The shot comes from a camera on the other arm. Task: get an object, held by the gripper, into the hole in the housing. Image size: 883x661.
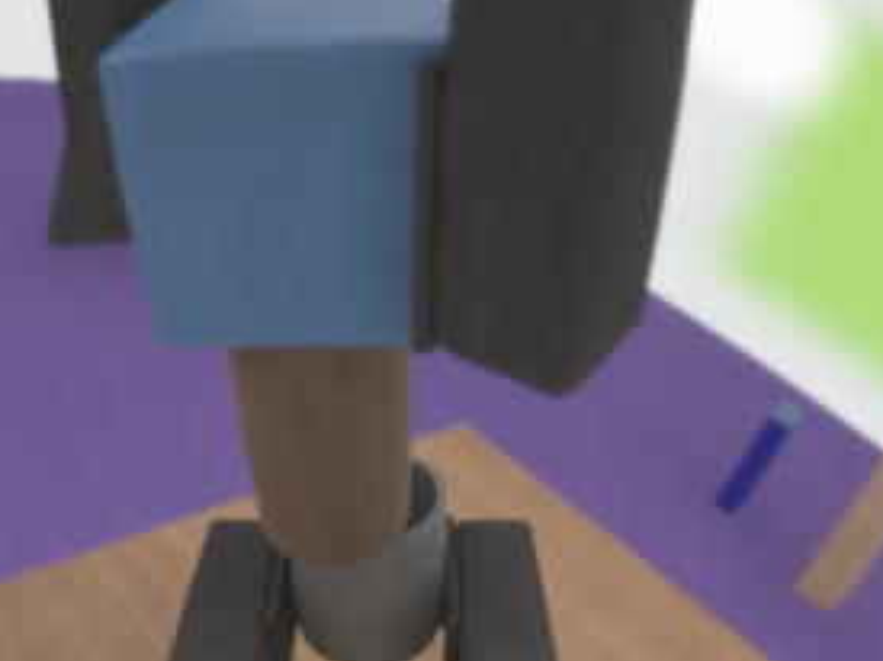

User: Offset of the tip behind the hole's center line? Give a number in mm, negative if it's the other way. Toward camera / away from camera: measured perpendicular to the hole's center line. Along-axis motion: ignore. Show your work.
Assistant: Tip at (334, 506), hole at (364, 493)
Gap along the axis ≈ 2.9 mm
Pushed straight in, it lands at (335, 521)
Its miss has a component of 26.6 px toward the viewer
Scale that way ≈ 4.23 px/mm
Offset = 26.6 / 4.23 = 6.3 mm
Answer: -6.3
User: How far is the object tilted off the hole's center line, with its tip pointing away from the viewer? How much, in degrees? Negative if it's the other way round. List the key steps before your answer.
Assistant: If it were straight, the object would be seen about 51° from end-on
It's seen about 40° from end-on
Its rear end leans 51 - 40 = 11° toward the viewer, so its tip points away from the viewer
Answer: +11
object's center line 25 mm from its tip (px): (321, 371)
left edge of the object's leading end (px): (259, 510)
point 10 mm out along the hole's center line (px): (362, 438)
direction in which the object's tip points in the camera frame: [-0.01, 0.69, 0.73]
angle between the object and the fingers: 6 degrees
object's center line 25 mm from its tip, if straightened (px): (323, 348)
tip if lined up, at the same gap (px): (364, 478)
